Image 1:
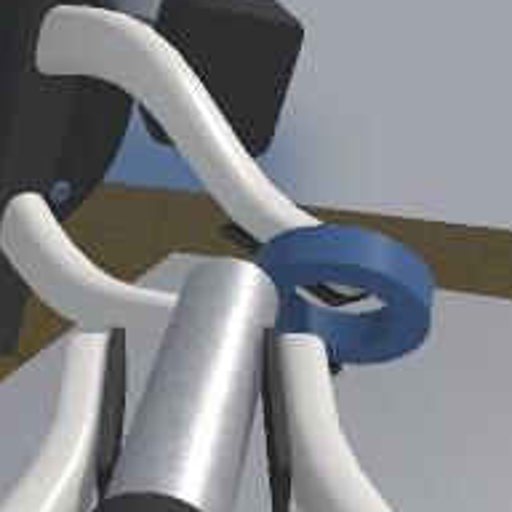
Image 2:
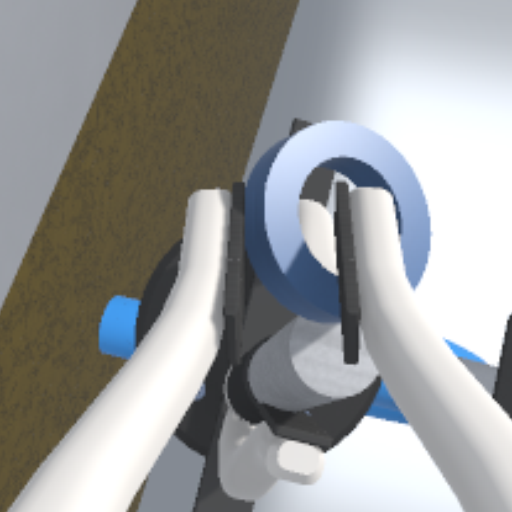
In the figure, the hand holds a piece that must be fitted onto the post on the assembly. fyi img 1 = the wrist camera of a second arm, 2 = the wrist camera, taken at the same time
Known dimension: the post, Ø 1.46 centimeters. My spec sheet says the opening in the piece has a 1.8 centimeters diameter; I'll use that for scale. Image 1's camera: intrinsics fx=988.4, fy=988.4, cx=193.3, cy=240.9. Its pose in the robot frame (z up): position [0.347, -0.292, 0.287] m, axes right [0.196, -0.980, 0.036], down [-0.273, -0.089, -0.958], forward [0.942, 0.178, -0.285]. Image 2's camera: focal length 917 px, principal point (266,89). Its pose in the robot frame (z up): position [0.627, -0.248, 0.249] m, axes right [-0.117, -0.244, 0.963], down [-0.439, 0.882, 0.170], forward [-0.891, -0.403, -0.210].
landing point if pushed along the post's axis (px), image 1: (331,347)
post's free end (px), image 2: (337,347)
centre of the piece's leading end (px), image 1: (336,316)
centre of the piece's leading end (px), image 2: (325,225)
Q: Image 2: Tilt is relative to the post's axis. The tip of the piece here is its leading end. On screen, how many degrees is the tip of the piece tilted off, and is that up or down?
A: 2°, up
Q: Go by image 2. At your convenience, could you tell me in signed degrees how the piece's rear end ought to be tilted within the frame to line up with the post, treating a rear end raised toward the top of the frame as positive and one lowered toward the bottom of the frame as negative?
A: +2°
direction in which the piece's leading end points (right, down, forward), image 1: [-0.23, 0.79, -0.58]
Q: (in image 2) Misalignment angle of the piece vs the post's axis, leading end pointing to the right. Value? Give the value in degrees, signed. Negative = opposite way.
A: -21
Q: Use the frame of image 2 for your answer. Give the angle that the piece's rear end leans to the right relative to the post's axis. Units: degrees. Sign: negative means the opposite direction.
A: 21
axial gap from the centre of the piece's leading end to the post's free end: 8 mm
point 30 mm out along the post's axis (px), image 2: (391,317)
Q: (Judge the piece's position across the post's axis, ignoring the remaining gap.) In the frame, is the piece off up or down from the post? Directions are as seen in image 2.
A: up
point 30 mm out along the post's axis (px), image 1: (258,200)
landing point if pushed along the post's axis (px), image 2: (314,237)
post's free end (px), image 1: (230,298)
